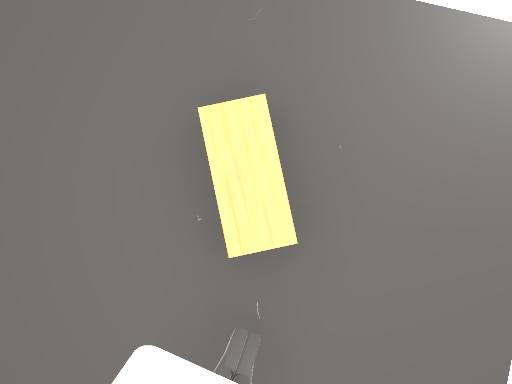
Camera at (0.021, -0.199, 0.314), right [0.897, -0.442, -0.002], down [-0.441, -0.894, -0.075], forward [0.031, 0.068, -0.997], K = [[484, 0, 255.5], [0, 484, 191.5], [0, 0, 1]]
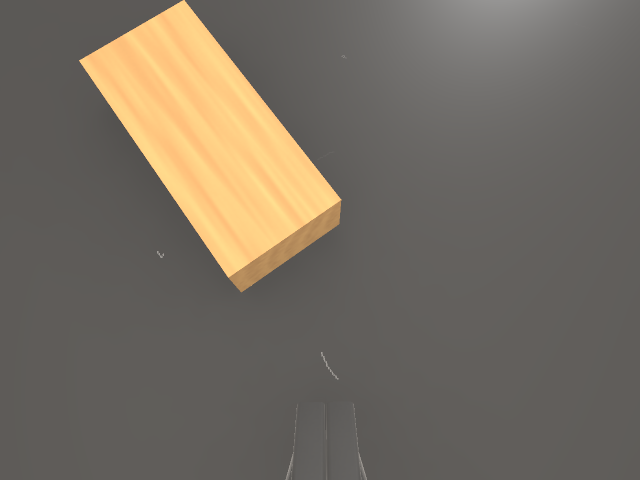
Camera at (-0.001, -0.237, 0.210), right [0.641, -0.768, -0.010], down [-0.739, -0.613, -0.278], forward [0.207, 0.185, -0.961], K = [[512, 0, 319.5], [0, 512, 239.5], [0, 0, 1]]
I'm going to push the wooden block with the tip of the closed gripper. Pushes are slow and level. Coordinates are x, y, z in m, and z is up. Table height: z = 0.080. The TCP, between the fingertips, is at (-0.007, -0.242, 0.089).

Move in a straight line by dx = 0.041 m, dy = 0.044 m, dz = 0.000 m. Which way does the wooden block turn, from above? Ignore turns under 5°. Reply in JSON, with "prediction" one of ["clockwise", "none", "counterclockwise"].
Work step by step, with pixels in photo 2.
The push goes from (325, 425) to (294, 175).
In photo 2, it goes mostly up.
The center of mass is at (212, 144).
The push's line passes right of the center of mass.
Pushing up, right of the center of mass, turns it counterclockwise.
Answer: {"prediction": "counterclockwise"}
